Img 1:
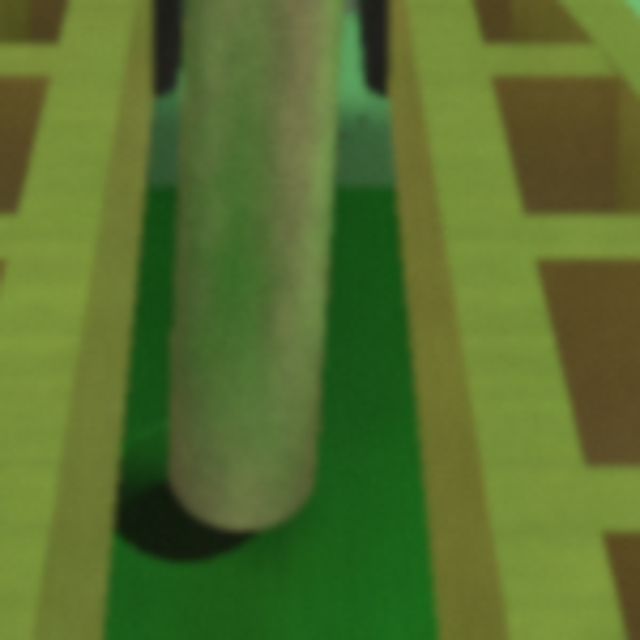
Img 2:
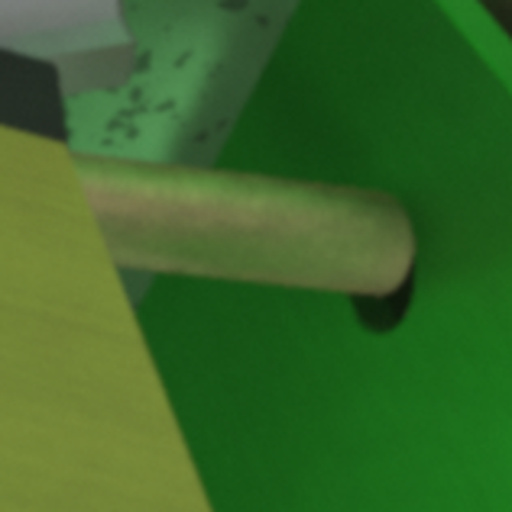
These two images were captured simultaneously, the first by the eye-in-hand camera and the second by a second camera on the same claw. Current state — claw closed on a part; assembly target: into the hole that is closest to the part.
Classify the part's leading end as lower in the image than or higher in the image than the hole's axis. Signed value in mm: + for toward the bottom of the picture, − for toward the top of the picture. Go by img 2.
-2.8
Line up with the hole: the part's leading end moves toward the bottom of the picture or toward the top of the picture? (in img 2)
Down
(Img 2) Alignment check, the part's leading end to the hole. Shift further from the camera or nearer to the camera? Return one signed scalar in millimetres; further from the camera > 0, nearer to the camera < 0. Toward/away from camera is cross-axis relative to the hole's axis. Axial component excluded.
2.2
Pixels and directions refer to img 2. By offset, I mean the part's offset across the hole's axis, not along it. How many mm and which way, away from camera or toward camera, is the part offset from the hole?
2.2 mm toward the camera.
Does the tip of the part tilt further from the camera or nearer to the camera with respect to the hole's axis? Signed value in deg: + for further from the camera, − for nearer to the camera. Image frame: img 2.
1
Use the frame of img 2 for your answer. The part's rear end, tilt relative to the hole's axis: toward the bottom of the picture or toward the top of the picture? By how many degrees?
2° up
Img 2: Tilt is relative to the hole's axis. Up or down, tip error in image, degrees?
Down 2°
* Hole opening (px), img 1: (187, 488)
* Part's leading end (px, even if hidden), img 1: (241, 482)
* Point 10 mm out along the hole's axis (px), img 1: (185, 375)
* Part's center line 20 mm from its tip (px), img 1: (252, 250)
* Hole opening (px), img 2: (375, 272)
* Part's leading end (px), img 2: (388, 244)
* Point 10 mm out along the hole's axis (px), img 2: (292, 266)
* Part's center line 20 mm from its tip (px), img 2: (219, 223)
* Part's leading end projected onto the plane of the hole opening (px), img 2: (390, 244)
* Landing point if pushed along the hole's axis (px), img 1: (241, 485)
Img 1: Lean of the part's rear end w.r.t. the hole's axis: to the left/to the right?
Right
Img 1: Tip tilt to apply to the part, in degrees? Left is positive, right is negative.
-2°
